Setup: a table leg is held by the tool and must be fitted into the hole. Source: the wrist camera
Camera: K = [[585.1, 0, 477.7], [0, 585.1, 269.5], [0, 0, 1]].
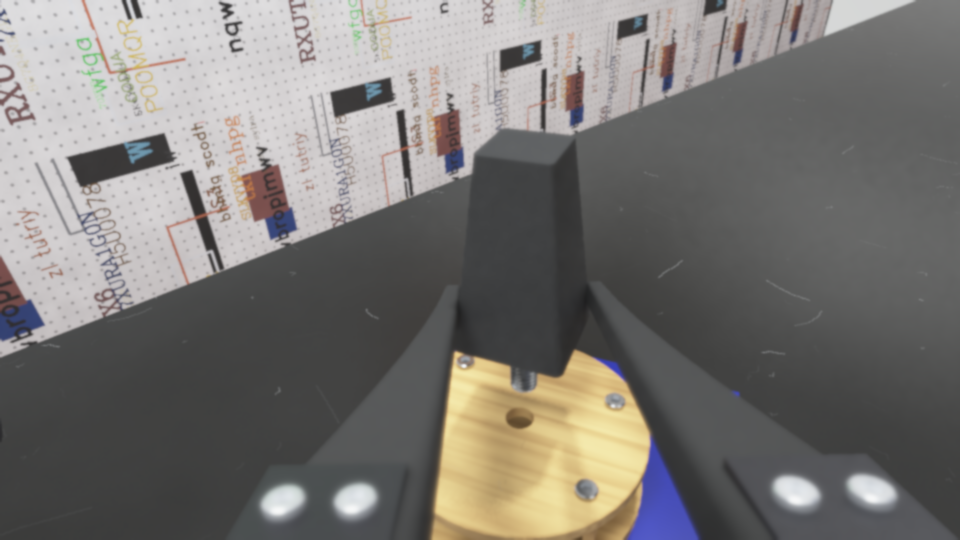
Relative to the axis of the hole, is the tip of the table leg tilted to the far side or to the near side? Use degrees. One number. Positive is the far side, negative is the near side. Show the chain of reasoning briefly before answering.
Tip at (523, 384)
50 mm back along its center line: (525, 233)
If it were straight, that would be at (524, 233)
The difference has a component of 0.0 px to the far side
At about 2.01 px/mm, that's 0.0 / 2.01 = 0.0 mm
Its top leans asin(0.0 / 50) = 0° that way
Answer: 0
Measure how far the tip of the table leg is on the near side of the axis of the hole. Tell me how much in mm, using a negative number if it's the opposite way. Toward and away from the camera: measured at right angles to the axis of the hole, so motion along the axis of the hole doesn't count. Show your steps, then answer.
Tip at (523, 384), hole at (519, 417)
Gap along the axis ≈ 10.9 mm
Pushed straight in, it lands at (523, 410)
Its miss has a component of 7.2 px to the far side
Scale that way ≈ 2.51 px/mm
Offset = 7.2 / 2.51 = 2.9 mm
Answer: -2.9
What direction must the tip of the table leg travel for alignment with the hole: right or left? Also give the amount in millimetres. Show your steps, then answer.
Tip at (523, 384), hole at (519, 417)
Gap along the axis ≈ 10.9 mm
Pushed straight in, it lands at (523, 410)
Its miss has a component of 3.9 px right
Scale that way ≈ 3.36 px/mm
Offset = 3.9 / 3.36 = 1.2 mm
Answer: left, 1.2 mm
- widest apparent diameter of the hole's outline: 29 px
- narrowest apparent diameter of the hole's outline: 21 px
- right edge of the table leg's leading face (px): (537, 384)
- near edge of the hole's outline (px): (519, 428)
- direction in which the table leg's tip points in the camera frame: [0.04, 0.84, 0.54]
